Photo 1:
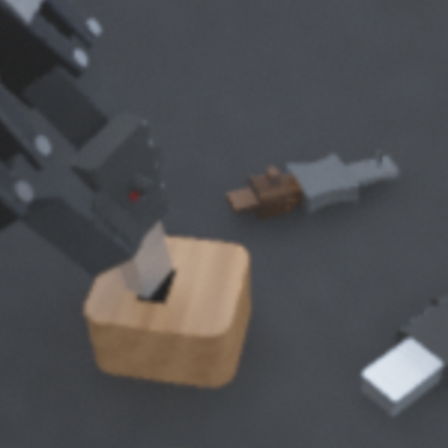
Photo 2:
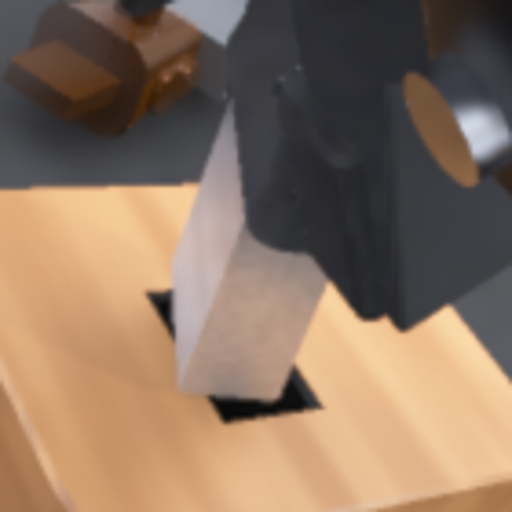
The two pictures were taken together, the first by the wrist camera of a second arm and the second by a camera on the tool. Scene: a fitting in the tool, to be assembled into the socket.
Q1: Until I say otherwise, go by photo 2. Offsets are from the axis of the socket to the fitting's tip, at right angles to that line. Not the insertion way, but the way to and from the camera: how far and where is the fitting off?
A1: 1.1 mm too close to the camera

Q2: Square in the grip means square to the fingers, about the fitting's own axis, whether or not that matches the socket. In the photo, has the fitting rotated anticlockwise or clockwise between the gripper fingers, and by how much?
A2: It has rotated 26° clockwise between the fingers.

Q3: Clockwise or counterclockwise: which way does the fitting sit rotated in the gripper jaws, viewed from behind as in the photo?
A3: Clockwise

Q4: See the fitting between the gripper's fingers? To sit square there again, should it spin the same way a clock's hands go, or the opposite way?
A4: It should spin the opposite way to a clock's hands, by 26°.

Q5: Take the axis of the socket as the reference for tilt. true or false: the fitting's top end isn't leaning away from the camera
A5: true

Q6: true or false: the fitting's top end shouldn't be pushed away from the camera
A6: false

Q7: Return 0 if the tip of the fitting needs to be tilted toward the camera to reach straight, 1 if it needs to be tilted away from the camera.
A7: 0

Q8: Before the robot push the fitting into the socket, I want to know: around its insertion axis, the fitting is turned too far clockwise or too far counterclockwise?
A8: Too far clockwise

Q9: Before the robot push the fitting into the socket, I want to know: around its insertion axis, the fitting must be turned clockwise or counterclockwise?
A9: Counterclockwise

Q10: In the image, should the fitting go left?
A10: No

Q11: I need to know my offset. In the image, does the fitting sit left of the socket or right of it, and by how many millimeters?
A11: Left of it, 1.3 mm

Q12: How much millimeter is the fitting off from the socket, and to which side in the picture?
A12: 1.3 mm to the left

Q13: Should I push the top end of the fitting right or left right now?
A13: Right

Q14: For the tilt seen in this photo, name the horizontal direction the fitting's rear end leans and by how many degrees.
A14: Left, 2°
